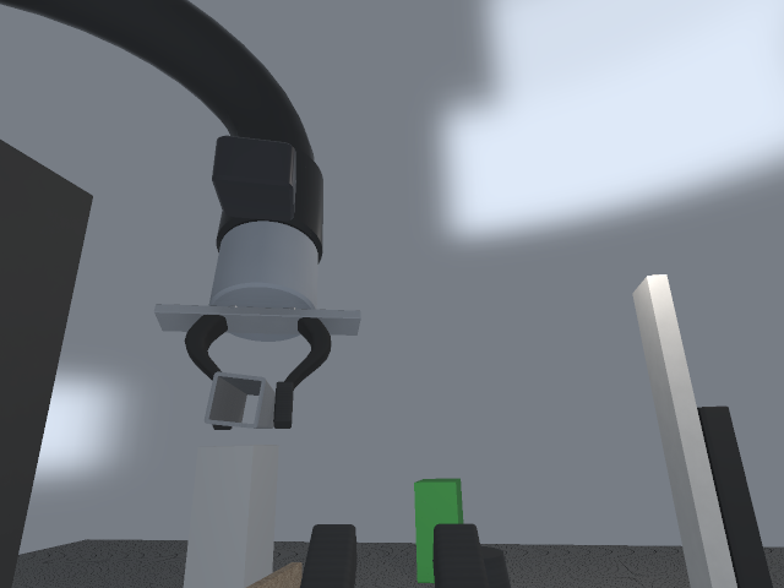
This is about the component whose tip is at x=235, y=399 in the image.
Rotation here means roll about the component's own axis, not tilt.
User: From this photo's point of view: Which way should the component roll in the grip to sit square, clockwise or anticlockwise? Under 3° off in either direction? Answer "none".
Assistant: anticlockwise
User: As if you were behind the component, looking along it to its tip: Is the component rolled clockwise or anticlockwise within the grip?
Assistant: anticlockwise
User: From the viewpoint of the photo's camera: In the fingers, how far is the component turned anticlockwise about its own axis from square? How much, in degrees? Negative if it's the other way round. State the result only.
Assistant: -6.8
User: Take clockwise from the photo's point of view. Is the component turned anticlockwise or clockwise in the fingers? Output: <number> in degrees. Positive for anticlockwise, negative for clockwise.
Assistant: -6.8
